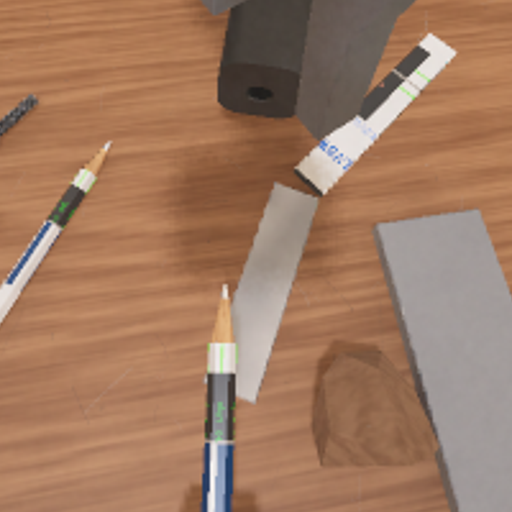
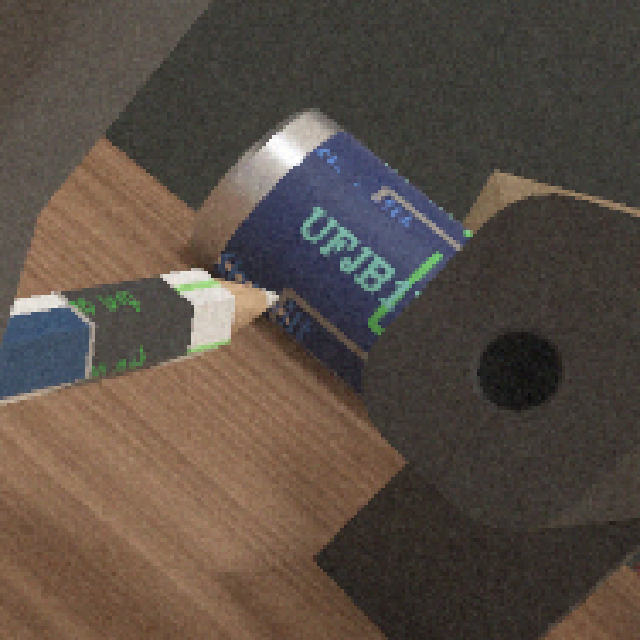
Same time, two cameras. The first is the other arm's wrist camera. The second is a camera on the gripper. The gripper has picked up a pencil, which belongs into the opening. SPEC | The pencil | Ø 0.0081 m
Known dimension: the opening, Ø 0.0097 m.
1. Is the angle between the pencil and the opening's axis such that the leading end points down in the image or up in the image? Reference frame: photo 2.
Up
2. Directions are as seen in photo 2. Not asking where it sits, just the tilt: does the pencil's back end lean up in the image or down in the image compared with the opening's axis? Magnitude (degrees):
Down, 8 deg
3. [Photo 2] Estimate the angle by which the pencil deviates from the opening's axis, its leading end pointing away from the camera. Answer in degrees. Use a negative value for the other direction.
2
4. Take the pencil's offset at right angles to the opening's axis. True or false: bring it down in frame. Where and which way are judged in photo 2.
True
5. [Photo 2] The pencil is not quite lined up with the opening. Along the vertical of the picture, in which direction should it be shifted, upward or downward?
Downward
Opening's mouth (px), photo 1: (259, 94)
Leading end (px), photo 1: (225, 284)
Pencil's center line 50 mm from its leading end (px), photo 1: (217, 480)
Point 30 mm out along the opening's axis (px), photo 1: (248, 170)
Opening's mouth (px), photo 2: (516, 371)
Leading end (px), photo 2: (274, 297)
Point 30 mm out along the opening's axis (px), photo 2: (422, 362)
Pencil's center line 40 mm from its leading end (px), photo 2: (56, 342)
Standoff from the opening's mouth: 69.6 mm
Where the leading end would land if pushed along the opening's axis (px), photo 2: (525, 331)
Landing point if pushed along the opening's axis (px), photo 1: (253, 87)
